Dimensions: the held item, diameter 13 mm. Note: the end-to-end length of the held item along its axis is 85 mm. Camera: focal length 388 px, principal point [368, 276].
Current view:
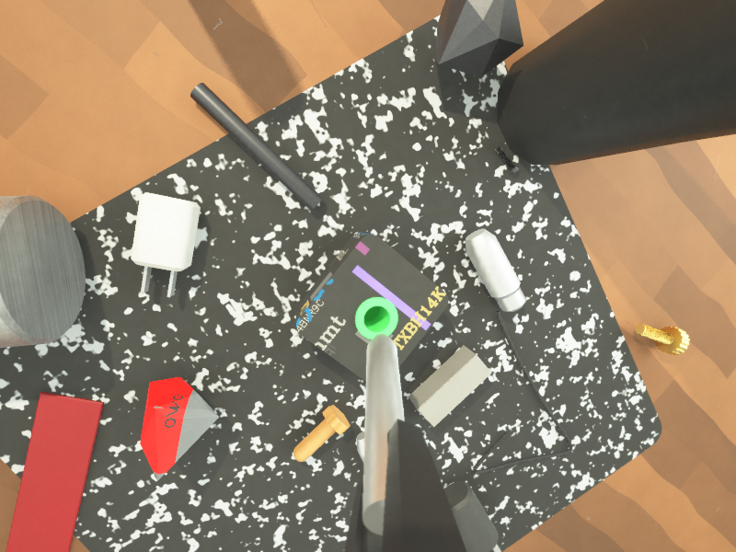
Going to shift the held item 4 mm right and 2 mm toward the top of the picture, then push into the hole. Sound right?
No. Swing the held item's back end 11° right and 13° toward the top of the picture, pivoting on its tip. Then make that move, and guide it straight in.
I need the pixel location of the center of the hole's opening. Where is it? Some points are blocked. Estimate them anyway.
[377, 319]
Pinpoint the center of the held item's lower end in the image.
[381, 340]
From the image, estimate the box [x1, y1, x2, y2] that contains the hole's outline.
[363, 305, 390, 332]
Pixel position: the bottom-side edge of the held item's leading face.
[381, 347]
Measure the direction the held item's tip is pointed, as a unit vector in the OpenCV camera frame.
[0.01, -0.37, 0.93]
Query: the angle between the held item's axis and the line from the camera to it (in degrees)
31°
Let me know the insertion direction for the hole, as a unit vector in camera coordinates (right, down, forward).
[-0.19, -0.15, 0.97]
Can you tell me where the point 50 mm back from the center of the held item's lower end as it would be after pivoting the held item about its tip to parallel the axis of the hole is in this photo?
[414, 387]
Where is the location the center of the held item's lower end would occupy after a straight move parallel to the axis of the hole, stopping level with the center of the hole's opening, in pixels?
[369, 323]
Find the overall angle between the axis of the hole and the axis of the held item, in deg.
17°
